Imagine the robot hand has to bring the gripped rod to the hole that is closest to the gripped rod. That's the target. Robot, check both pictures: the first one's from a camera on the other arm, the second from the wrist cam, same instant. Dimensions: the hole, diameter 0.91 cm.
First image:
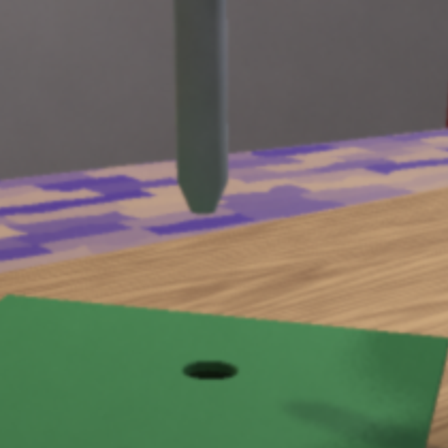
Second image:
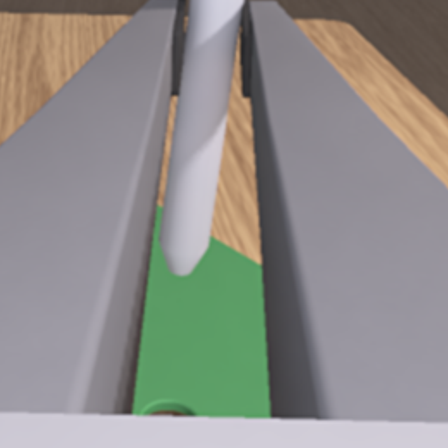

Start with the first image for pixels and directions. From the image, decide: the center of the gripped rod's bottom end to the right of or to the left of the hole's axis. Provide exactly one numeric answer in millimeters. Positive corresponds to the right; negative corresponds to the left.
-1
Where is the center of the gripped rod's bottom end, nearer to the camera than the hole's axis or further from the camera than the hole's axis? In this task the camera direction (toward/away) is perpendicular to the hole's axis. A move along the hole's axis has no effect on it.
nearer
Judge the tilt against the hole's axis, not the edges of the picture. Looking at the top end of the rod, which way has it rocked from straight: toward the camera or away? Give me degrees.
Away from the camera, 2.7°
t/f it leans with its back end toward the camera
false
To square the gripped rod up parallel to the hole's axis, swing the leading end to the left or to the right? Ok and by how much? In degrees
left, 1.7 deg
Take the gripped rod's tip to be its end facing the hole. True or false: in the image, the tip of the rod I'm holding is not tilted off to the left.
True
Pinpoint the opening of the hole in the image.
(210, 369)
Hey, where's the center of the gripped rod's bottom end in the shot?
(203, 211)
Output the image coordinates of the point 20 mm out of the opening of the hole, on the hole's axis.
(211, 251)
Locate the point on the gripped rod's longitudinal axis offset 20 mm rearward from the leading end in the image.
(200, 79)
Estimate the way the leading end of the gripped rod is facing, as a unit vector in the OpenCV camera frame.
[-0.01, 0.93, 0.36]
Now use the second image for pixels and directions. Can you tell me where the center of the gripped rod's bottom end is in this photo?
(179, 268)
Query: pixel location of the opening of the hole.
(168, 419)
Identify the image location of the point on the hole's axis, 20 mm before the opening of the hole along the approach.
(177, 311)
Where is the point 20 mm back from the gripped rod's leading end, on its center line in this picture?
(195, 153)
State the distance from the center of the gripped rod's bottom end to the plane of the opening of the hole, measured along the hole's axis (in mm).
27 mm
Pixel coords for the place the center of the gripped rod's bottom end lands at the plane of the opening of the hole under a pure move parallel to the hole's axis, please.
(169, 412)
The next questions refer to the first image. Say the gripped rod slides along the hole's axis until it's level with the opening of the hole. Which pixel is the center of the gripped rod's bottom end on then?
(201, 371)
